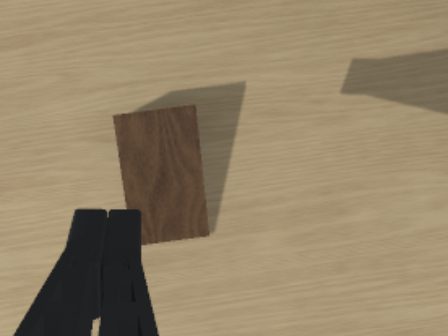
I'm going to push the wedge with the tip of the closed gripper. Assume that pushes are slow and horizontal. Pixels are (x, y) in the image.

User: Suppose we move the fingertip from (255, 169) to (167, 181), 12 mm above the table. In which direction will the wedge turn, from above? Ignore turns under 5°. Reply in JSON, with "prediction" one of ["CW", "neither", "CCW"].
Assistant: {"prediction": "CW"}
